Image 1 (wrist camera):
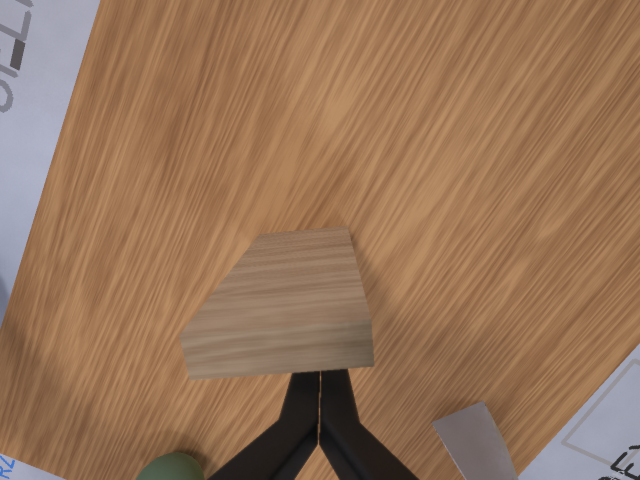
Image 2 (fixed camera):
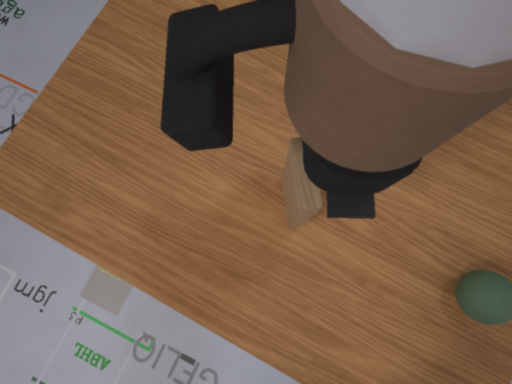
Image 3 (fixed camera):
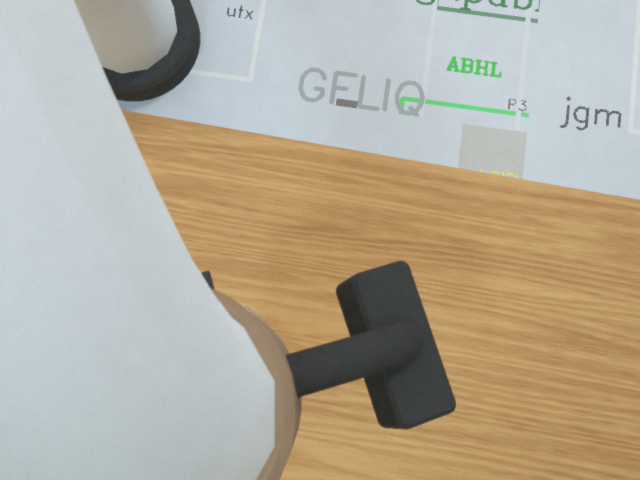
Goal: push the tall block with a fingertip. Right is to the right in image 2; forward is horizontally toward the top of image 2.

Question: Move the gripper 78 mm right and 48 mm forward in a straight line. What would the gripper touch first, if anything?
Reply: Nothing
